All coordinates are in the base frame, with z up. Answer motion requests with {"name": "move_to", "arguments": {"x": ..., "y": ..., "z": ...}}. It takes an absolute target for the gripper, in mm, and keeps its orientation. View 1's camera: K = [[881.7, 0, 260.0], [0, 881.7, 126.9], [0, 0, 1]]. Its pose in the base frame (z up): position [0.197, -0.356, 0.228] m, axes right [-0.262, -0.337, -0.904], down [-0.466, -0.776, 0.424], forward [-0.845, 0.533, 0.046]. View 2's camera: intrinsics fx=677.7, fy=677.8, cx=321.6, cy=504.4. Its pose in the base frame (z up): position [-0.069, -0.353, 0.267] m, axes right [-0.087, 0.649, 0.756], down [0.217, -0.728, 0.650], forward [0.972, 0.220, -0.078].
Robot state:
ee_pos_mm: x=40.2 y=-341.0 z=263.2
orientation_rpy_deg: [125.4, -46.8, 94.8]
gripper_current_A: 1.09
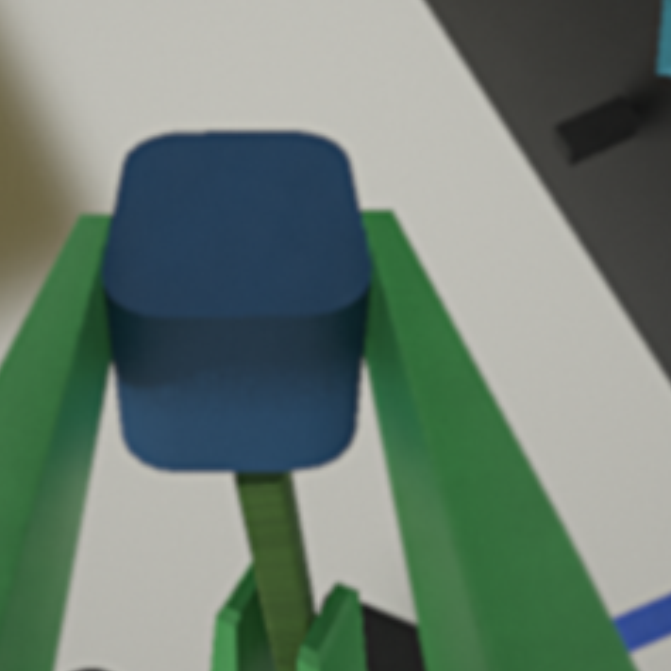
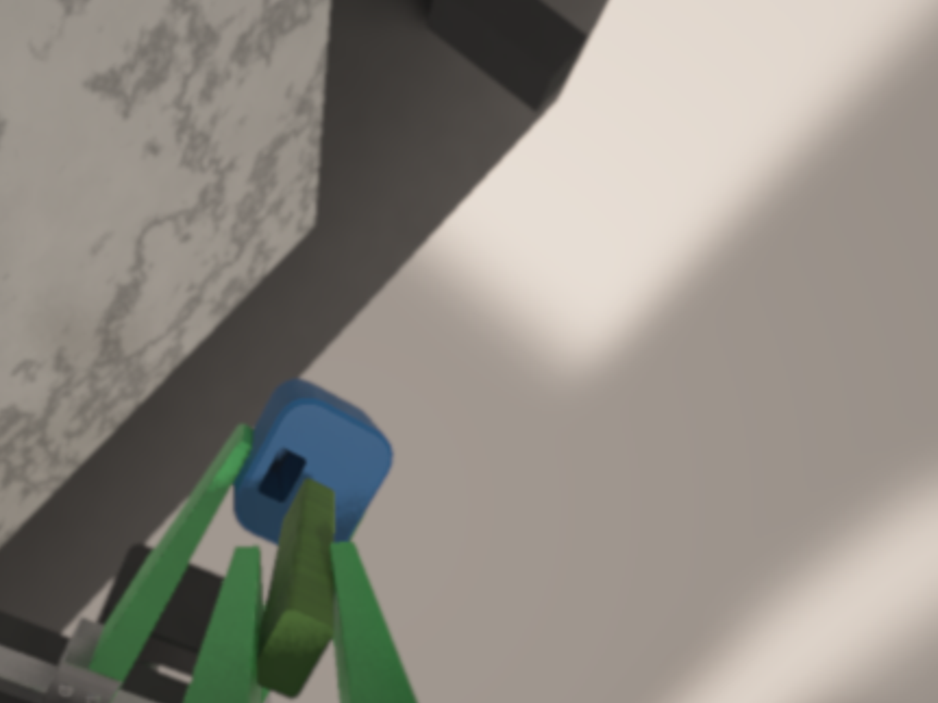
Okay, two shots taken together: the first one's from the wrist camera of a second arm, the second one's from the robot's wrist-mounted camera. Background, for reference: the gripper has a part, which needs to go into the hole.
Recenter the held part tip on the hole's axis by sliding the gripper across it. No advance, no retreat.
{"name": "move_to", "arguments": {"x": 39.1, "y": -342.8, "z": 259.0}}
